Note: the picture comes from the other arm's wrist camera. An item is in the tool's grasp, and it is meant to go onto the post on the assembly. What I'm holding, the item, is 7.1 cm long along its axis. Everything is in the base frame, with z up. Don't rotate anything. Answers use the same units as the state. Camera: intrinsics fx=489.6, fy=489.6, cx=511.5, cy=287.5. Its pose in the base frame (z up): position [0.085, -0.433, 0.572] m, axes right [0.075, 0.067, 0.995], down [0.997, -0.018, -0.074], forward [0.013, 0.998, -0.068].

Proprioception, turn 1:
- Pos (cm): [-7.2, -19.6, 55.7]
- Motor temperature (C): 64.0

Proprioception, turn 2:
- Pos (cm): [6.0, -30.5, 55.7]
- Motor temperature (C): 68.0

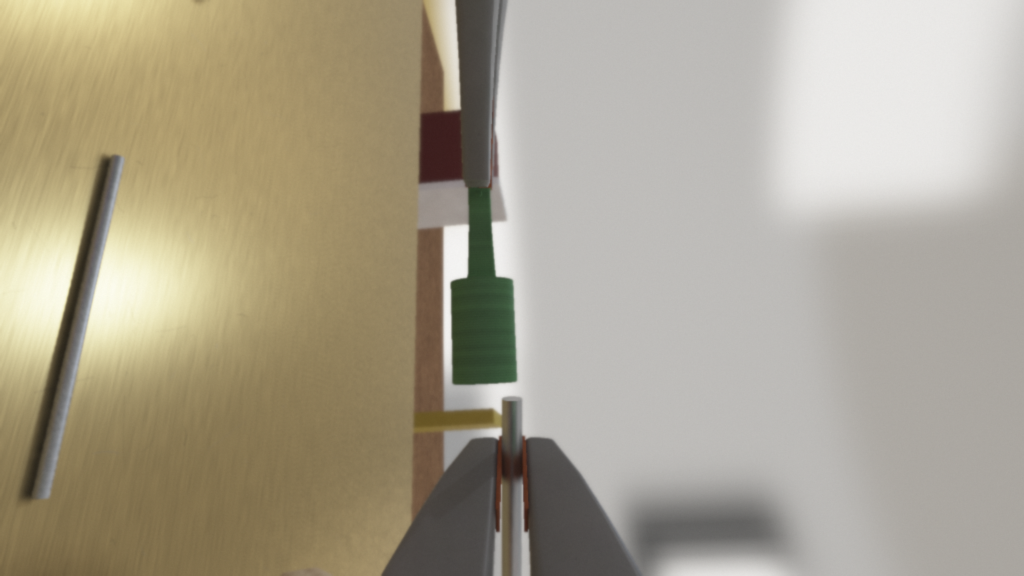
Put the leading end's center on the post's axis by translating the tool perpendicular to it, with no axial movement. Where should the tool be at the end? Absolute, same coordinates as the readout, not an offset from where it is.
[6.0, -30.5, 56.4]
